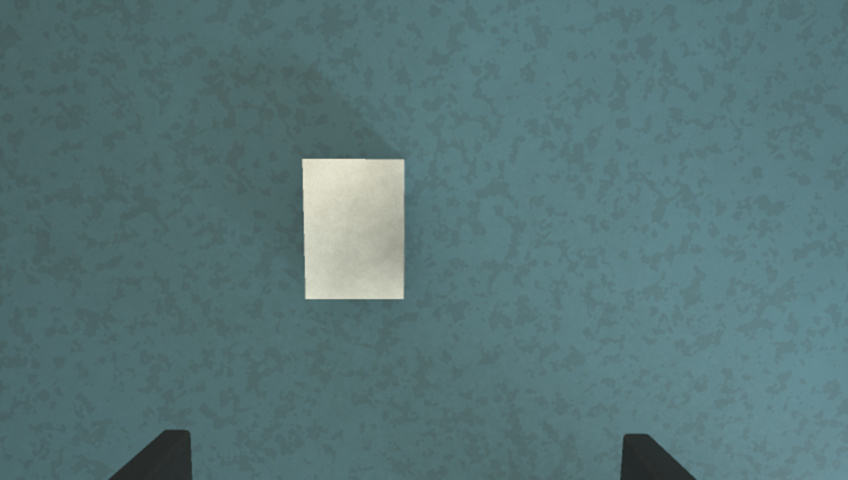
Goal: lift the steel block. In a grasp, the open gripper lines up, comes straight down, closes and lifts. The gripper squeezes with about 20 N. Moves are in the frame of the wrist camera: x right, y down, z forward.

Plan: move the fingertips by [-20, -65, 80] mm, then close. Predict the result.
It's held firmly, and lifts cleanly.
